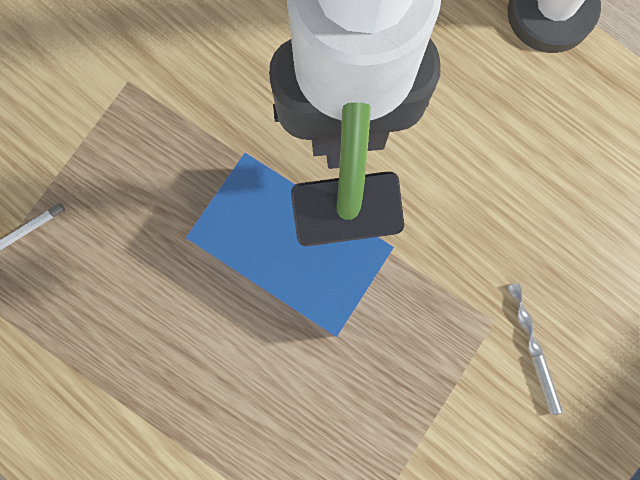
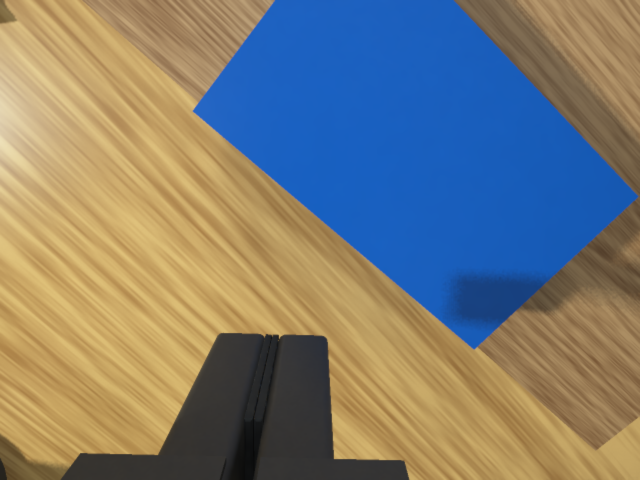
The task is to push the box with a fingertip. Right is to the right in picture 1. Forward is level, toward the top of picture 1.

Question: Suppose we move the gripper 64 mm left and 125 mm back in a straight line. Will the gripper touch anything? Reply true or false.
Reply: false
